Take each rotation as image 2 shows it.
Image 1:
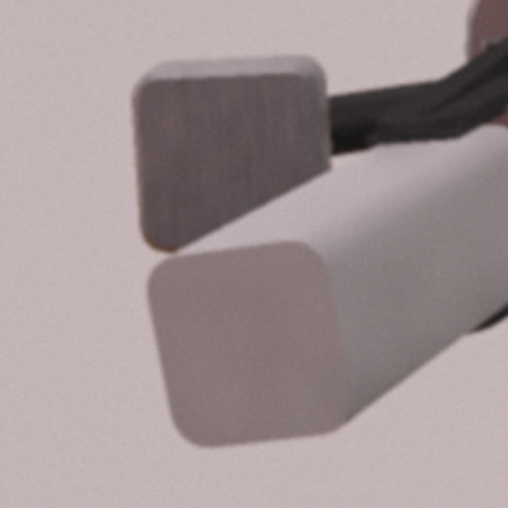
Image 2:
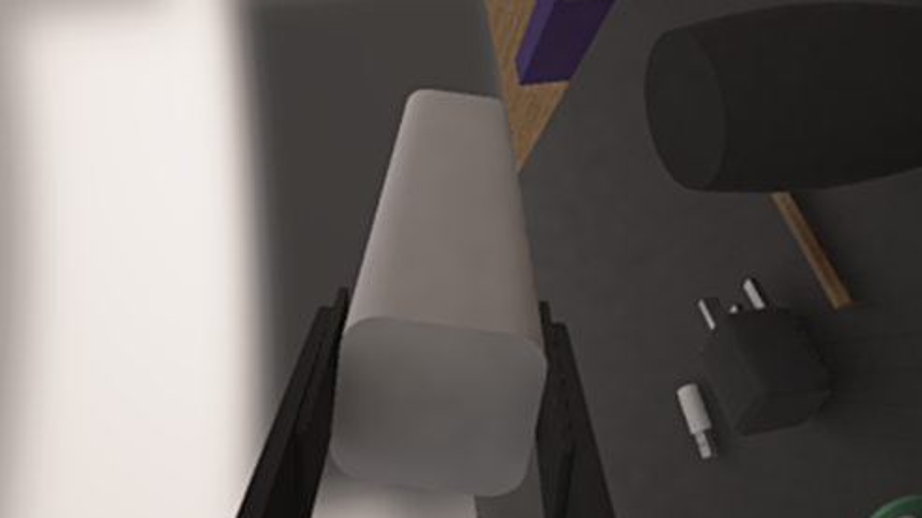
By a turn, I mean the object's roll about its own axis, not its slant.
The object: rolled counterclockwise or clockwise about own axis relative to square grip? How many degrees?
4 degrees clockwise
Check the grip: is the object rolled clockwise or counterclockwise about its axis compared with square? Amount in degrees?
4 degrees clockwise
